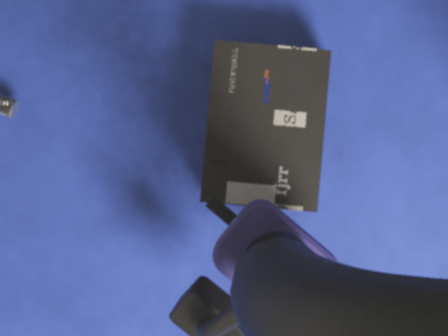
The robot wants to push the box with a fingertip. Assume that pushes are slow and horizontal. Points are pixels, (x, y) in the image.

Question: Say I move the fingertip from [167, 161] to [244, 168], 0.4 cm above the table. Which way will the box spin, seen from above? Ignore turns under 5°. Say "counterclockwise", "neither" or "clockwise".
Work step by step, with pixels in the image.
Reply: In the image, it goes mostly right.
The center of mass is at [265, 126].
The push's line passes below the center of mass.
Pushing right, below the center of mass, turns it counterclockwise.
Answer: counterclockwise
